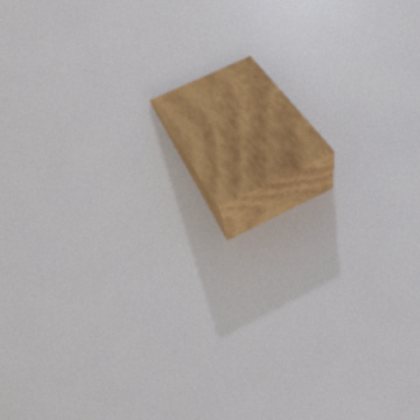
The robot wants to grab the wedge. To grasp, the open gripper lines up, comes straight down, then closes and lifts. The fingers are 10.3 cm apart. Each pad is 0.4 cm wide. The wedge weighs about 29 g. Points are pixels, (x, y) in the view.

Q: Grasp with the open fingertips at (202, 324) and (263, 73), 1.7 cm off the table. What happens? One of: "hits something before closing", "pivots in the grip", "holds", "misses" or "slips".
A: slips
